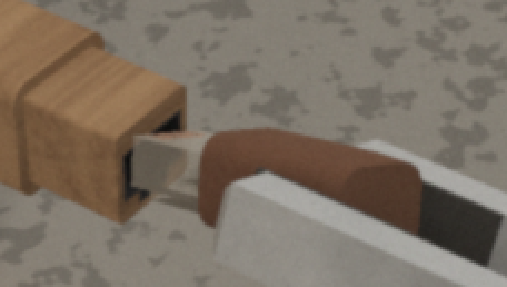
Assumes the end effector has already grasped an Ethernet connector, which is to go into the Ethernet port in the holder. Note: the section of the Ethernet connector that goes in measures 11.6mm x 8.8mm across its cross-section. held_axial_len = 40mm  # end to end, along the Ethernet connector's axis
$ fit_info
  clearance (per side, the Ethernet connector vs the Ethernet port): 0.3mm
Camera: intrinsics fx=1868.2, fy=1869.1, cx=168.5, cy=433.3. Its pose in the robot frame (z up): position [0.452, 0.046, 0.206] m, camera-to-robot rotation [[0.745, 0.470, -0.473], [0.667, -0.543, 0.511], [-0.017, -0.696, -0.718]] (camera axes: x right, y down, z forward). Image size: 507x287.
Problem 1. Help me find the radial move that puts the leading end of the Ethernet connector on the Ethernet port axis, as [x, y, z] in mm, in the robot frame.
[-0.2, 2.1, -2.7]

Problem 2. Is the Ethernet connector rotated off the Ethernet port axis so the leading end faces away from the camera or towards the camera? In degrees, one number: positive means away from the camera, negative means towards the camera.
20

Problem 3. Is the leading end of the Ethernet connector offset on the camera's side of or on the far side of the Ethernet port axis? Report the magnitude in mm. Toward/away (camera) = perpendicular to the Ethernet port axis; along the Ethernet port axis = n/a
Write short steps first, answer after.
Leading end at (165, 157), Ethernet port at (152, 155)
Gap along the axis ≈ 3.8 mm
Pushed straight in, it lands at (142, 147)
Its miss has a component of 12.6 px towards the camera
Scale that way ≈ 3.65 px/mm
Offset = 12.6 / 3.65 = 3.5 mm
Answer: camera's side, 3.5 mm

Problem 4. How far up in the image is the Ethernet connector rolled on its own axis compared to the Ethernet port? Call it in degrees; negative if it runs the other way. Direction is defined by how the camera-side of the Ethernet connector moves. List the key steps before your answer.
Across its leading end, its midline runs from (163, 189) to (166, 124)
Matched to the Ethernet port, that would run from (173, 186) to (156, 128)
So it's rolled about 23° up in the image
Answer: 23

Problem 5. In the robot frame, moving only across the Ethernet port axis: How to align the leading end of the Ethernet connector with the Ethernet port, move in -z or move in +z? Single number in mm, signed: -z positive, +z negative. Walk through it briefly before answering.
Move down in the image ≈ 0.5 mm, along [0.06, -0.70, -0.72]
Move away from the camera ≈ 3.5 mm, along [-0.06, 0.71, -0.70]
z: 0.5 × -0.72 + 3.5 × -0.7 = -2.8 mm
Answer: 2.8

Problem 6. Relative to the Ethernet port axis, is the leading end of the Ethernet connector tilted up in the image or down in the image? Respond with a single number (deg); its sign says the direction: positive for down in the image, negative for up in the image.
6

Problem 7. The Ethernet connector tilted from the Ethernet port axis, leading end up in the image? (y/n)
no

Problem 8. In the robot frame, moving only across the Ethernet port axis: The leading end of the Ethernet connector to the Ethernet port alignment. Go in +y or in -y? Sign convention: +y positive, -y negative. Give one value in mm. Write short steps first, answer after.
Move down in the image ≈ 0.5 mm, along [0.06, -0.70, -0.72]
Move away from the camera ≈ 3.5 mm, along [-0.06, 0.71, -0.70]
y: 0.5 × -0.7 + 3.5 × 0.71 = 2.1 mm
Answer: 2.1

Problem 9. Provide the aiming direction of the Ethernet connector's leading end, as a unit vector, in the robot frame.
[-0.94, 0.09, -0.32]

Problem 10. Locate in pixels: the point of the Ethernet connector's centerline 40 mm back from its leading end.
(378, 213)

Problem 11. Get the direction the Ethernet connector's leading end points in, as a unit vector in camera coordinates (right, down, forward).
[-0.64, -0.27, 0.72]

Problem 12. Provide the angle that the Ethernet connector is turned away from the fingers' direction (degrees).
21°
